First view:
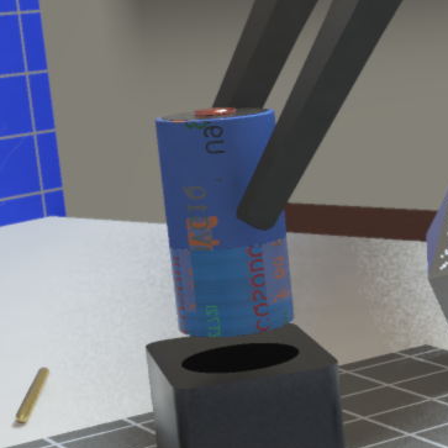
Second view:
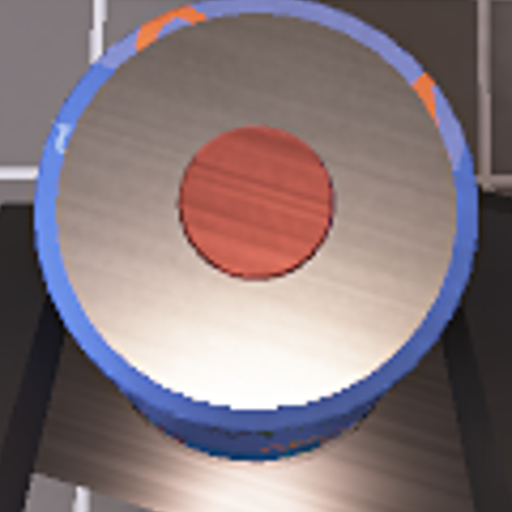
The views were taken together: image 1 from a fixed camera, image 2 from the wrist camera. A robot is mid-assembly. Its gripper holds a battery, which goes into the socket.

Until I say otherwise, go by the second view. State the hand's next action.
It's lined up and straight, so push it straight in.
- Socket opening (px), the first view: [240, 357]
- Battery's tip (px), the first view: [236, 323]
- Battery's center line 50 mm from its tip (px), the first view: [219, 152]
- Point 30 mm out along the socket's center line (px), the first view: [230, 256]
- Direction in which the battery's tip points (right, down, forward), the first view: [0.06, 0.98, 0.20]
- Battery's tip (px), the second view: [253, 309]
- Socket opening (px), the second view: [254, 321]
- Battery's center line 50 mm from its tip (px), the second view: [255, 230]
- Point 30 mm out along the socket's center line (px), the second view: [254, 284]
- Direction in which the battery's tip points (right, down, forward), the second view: [0.00, 0.23, 0.97]
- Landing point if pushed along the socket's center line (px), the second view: [253, 320]
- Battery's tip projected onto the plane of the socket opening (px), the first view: [240, 357]
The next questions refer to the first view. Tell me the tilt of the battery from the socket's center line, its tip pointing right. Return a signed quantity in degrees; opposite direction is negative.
0
